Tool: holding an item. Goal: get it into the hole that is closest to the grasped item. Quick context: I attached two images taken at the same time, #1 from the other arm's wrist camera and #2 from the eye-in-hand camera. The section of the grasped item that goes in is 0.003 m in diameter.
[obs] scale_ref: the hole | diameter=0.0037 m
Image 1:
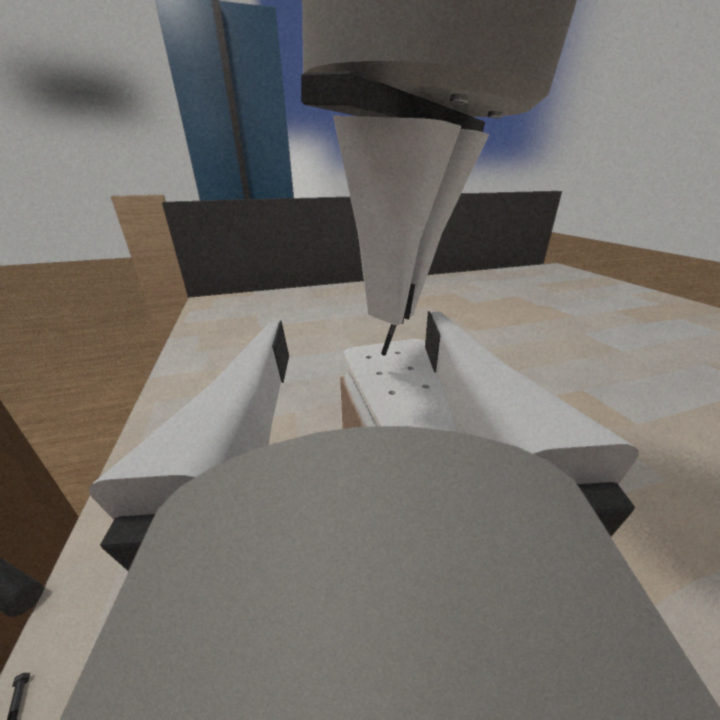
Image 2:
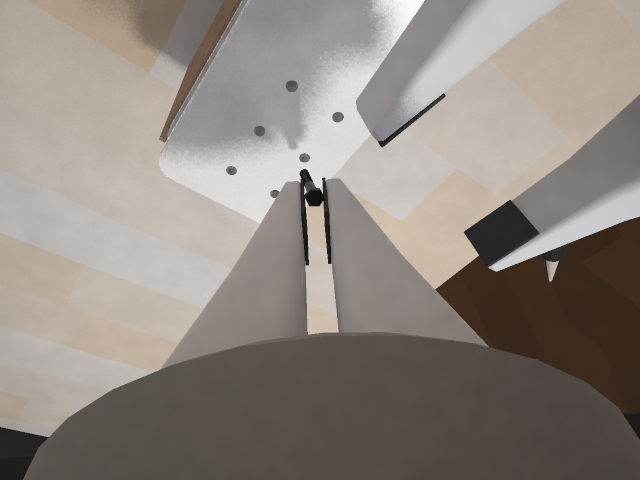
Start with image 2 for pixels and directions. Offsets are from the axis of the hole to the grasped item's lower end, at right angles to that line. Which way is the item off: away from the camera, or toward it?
toward

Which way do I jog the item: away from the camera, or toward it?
away

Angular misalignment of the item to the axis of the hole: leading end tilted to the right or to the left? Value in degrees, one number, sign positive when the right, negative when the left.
-6

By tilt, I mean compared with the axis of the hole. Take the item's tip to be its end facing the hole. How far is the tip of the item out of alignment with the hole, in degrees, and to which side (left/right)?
6 degrees, left

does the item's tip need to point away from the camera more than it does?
no

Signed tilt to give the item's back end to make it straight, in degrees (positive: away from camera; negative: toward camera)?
+19°

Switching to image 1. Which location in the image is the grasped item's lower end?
(383, 353)

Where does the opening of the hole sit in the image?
(379, 373)

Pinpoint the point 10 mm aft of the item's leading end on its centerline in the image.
(388, 339)

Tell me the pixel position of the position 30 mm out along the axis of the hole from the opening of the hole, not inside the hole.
(380, 319)

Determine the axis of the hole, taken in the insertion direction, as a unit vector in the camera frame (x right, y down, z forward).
[0.01, 0.87, 0.49]

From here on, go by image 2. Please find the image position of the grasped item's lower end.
(304, 173)

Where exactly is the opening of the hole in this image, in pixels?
(304, 157)

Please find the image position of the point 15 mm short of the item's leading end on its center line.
(309, 186)

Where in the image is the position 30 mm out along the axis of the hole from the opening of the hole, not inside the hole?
(307, 214)

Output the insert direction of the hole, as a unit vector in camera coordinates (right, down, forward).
[-0.05, -0.68, 0.73]

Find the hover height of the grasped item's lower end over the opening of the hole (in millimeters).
11.9

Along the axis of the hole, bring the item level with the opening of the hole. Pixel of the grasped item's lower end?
(303, 153)

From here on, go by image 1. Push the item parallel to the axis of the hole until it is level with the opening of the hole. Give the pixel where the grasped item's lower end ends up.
(382, 374)

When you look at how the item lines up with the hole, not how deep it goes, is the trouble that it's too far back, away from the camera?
No

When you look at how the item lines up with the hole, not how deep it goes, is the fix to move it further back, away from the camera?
Yes
